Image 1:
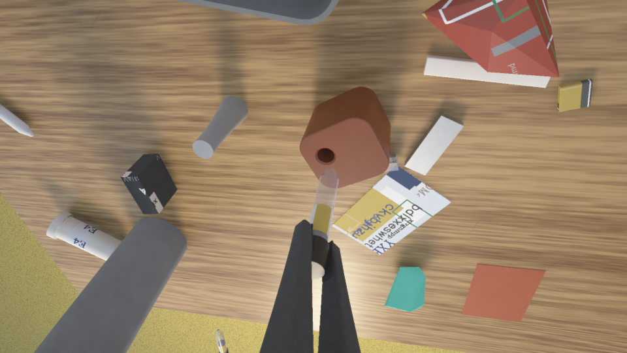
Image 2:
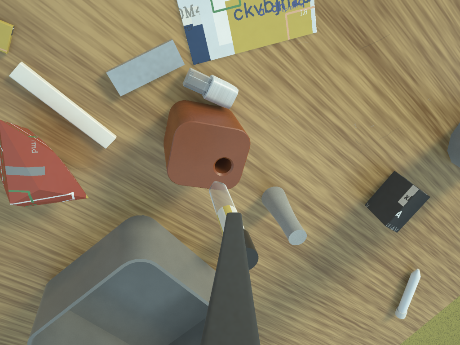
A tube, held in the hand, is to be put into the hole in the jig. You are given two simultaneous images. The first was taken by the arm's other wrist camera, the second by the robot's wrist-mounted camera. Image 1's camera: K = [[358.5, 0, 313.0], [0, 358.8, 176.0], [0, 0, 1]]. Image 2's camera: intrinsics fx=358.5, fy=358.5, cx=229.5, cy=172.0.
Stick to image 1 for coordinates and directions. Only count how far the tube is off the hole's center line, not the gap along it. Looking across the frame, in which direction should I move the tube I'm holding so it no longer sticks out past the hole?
To the left.
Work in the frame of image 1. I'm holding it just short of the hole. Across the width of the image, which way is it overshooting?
To the right.
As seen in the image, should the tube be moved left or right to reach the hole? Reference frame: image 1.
Left
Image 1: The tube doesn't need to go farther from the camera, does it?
Yes, it does.
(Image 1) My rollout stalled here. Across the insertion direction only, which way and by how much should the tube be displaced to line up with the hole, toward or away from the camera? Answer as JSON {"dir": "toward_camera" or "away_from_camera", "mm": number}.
{"dir": "away_from_camera", "mm": 6.9}
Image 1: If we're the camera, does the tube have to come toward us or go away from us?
away from us
